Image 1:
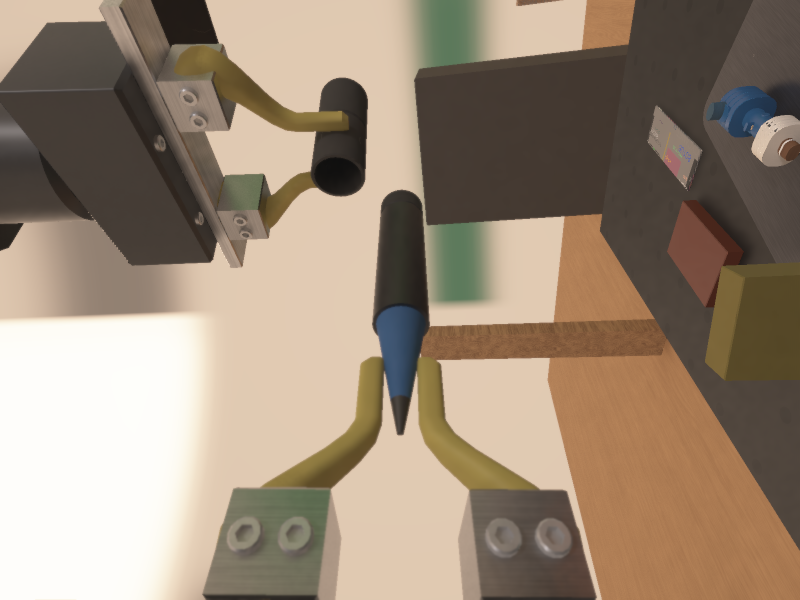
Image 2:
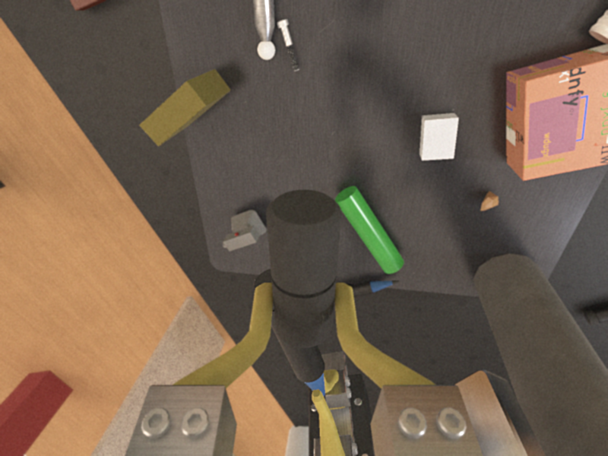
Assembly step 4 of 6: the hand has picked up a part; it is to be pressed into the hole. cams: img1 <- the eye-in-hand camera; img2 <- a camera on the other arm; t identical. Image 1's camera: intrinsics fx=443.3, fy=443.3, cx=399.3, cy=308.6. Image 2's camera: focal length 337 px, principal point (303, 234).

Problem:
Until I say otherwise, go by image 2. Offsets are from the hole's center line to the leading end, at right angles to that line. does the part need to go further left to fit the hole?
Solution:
no
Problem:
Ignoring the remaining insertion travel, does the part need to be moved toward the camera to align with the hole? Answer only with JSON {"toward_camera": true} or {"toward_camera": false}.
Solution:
{"toward_camera": true}
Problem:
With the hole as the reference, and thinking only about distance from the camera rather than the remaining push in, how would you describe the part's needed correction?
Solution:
Closer to the camera
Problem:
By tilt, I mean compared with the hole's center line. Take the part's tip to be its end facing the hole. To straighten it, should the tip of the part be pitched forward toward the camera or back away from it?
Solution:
The tip should be pitched forward toward the camera.
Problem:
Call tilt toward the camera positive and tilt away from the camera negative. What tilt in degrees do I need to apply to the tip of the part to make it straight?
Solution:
+3°
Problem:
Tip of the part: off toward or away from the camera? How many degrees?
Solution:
Away, 3°
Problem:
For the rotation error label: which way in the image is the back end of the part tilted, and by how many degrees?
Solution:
Right, 15°
